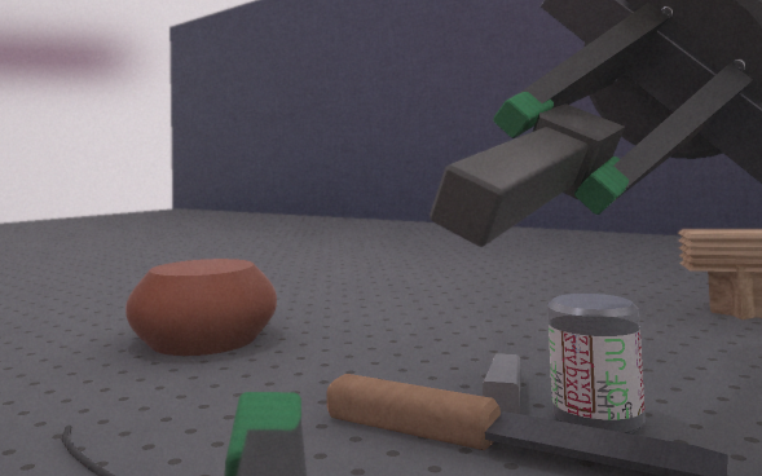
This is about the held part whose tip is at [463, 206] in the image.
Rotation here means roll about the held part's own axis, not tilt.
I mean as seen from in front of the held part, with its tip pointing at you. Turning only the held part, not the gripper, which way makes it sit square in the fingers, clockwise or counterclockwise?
clockwise

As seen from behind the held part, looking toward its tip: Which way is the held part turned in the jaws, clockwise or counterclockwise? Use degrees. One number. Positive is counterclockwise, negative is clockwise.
-20

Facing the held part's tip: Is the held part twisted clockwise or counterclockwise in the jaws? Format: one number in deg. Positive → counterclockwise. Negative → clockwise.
20

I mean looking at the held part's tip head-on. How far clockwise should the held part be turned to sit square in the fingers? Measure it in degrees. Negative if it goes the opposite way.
20
